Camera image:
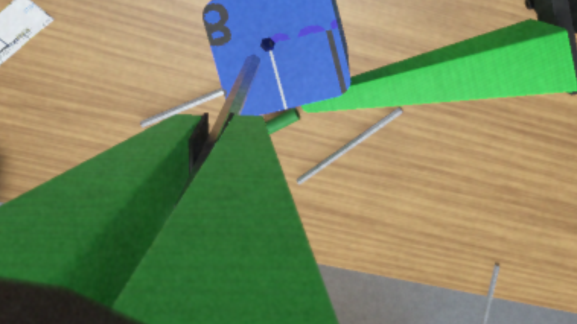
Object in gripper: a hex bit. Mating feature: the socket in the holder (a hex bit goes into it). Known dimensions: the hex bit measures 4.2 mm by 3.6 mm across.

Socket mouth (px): [267, 44]
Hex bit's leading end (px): [253, 61]
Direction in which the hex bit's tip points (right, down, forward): [0.00, -0.19, 0.98]
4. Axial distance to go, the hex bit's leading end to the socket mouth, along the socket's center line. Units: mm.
Unclear when looking along the axis: roughly 19 to 41 mm. A side view would settle it.
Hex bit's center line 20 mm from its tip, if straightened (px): [243, 82]
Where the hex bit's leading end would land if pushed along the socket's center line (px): [264, 37]
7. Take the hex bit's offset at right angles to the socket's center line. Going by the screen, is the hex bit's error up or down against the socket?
The error is up on the screen.
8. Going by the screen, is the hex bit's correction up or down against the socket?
The correction is down on the screen.
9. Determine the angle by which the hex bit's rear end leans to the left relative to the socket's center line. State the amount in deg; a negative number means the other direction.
0
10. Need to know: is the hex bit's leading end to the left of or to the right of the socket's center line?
Left
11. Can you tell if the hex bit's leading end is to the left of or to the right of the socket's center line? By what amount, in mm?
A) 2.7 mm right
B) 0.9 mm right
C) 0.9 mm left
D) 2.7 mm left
C
